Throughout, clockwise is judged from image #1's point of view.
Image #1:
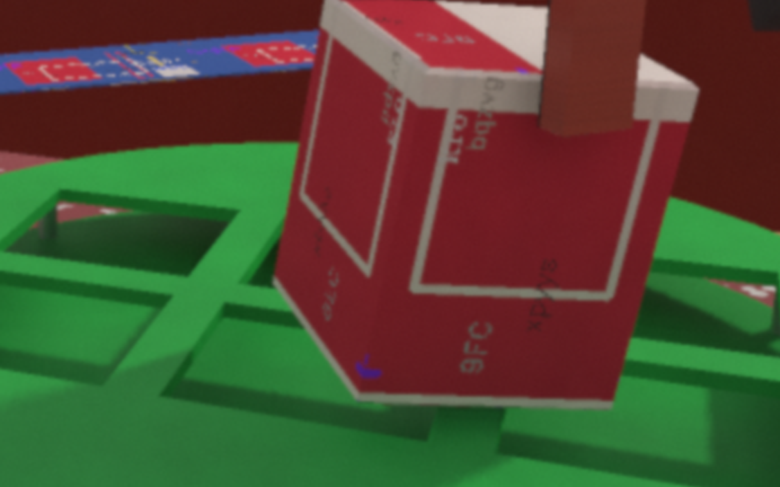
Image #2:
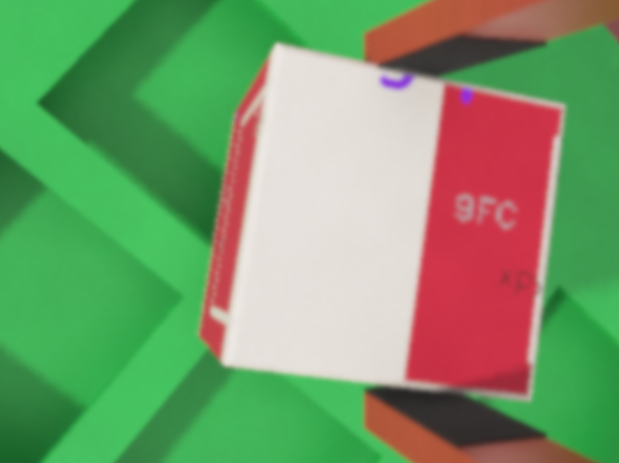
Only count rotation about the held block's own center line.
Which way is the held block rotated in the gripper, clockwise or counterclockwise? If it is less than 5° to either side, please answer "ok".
clockwise
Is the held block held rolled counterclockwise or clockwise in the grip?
clockwise
